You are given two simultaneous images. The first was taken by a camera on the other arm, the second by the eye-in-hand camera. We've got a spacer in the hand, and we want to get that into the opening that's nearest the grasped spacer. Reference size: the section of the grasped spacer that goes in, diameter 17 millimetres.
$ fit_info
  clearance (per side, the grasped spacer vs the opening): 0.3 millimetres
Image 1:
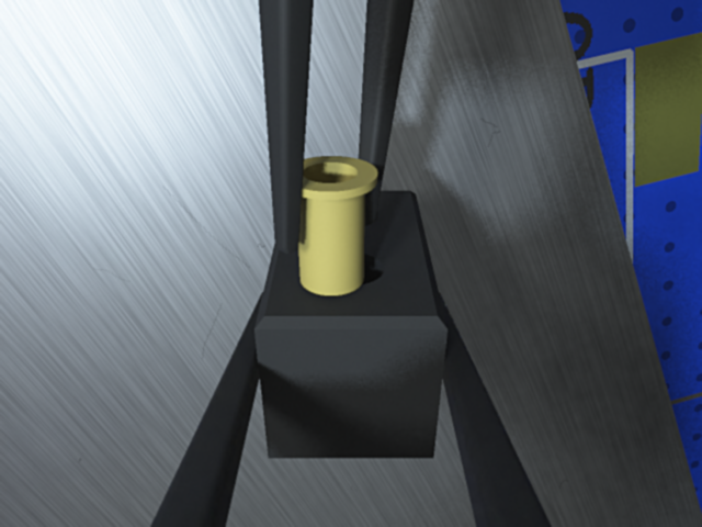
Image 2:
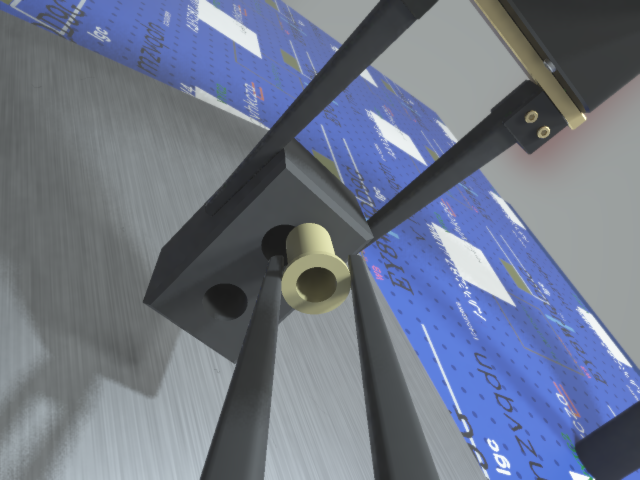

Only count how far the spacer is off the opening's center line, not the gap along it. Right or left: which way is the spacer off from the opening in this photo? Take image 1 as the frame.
It's off to the left.
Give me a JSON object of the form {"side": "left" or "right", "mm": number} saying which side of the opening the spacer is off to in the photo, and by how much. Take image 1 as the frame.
{"side": "left", "mm": 5.7}
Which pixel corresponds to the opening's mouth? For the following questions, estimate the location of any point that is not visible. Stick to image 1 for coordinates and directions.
(353, 268)
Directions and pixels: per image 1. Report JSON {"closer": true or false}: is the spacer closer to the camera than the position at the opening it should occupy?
{"closer": true}
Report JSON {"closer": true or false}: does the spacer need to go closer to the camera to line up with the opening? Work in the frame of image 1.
{"closer": false}
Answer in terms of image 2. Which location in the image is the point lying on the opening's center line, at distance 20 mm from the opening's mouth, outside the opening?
(287, 271)
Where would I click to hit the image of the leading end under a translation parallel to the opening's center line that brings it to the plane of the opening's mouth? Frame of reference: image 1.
(332, 281)
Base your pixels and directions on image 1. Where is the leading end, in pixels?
(332, 277)
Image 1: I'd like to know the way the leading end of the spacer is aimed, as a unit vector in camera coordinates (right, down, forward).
[0.00, 0.86, 0.51]
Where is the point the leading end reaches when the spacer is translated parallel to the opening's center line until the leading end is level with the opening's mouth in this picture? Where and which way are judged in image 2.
(308, 242)
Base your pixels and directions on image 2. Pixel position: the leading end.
(308, 243)
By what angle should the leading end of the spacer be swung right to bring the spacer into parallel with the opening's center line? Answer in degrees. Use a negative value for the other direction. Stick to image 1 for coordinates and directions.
0
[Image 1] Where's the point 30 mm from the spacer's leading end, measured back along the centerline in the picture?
(330, 172)
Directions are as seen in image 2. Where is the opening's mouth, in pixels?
(284, 245)
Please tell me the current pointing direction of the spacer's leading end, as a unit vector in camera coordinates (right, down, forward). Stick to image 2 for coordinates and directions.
[-0.11, -0.44, 0.89]
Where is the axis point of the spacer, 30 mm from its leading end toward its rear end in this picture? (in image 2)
(316, 284)
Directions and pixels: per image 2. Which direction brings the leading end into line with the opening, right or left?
Left
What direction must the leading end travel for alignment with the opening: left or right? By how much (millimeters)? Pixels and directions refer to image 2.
Left, 9.0 mm
